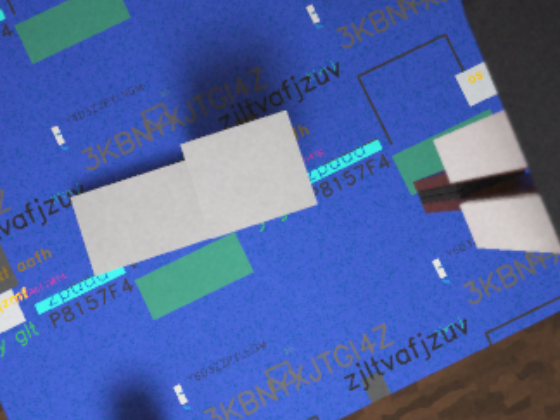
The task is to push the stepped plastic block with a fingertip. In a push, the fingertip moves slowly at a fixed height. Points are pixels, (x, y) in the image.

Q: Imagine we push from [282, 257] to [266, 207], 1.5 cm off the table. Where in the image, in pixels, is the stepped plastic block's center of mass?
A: [227, 187]

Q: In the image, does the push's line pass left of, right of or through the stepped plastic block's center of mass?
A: Right of it

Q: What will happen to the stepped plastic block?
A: It slides, and turns counterclockwise by about 10° (seen from above).
